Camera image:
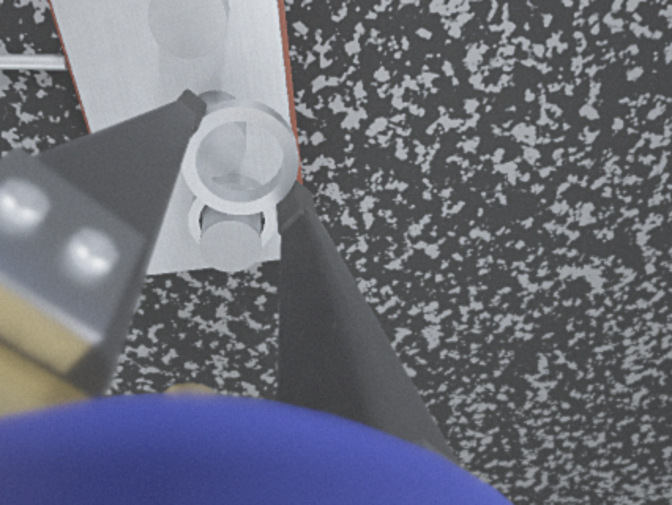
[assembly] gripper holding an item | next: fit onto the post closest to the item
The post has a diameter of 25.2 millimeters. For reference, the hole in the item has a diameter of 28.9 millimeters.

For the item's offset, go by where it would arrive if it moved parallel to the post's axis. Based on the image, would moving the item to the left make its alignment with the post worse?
No

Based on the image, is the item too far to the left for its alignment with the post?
No

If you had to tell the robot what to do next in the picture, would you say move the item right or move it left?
I'd say move it left.

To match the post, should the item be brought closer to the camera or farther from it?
Farther

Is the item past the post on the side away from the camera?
No

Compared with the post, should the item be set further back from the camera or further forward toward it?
Further back
